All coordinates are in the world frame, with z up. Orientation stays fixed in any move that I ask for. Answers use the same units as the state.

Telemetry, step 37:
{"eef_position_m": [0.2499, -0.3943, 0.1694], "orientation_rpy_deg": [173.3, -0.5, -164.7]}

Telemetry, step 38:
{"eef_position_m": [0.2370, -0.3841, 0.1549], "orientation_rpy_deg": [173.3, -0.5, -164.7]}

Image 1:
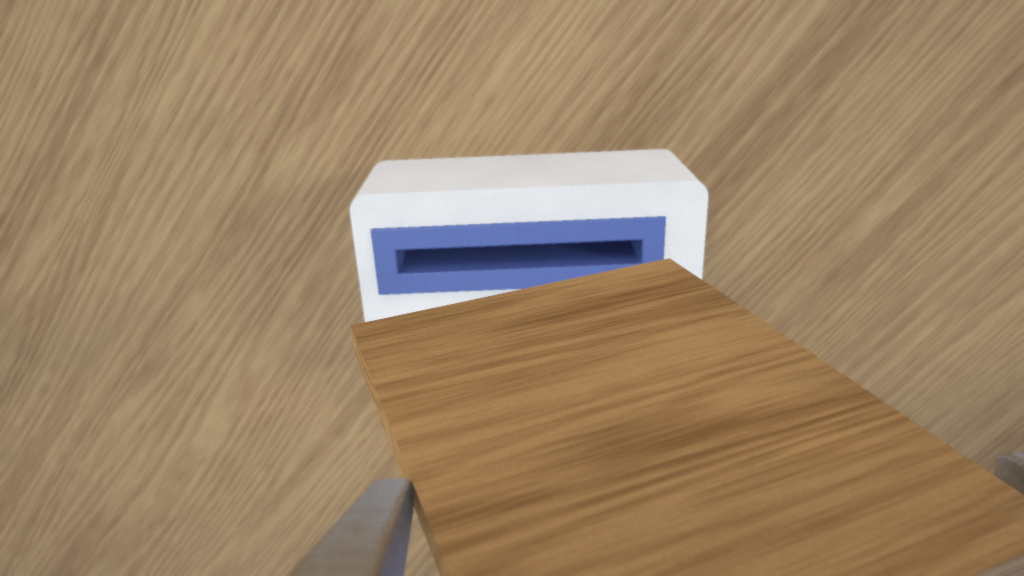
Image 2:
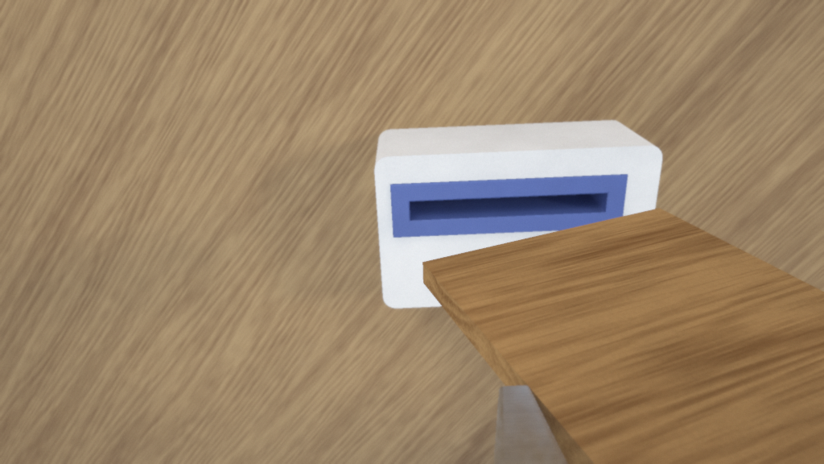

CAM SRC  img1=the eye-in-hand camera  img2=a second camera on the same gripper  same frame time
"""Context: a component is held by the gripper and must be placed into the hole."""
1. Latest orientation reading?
[173.3, -0.5, -164.7]

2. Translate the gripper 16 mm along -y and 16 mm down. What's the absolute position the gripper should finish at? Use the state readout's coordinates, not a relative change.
[0.2370, -0.4001, 0.1389]
